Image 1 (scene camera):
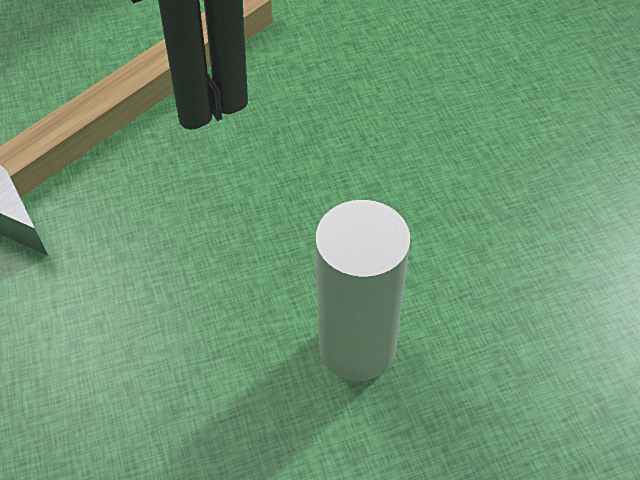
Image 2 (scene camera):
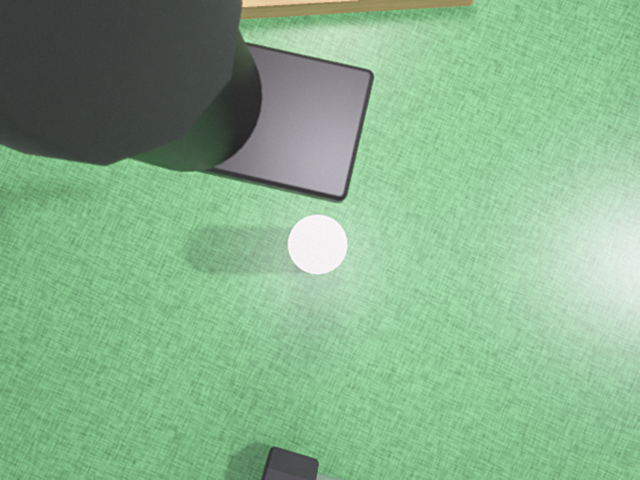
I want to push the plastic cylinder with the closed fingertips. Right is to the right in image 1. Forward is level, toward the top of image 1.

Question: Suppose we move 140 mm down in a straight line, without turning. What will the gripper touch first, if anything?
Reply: Nothing
